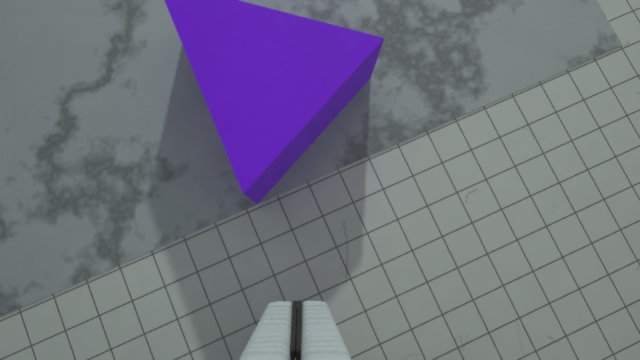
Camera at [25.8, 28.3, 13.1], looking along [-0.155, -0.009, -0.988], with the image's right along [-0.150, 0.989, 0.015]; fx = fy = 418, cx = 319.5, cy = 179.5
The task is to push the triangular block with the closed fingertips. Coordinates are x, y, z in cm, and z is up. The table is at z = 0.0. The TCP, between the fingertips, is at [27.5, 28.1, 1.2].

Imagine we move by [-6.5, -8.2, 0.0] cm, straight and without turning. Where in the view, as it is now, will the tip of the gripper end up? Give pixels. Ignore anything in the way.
[61, 44]

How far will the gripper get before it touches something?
All the way
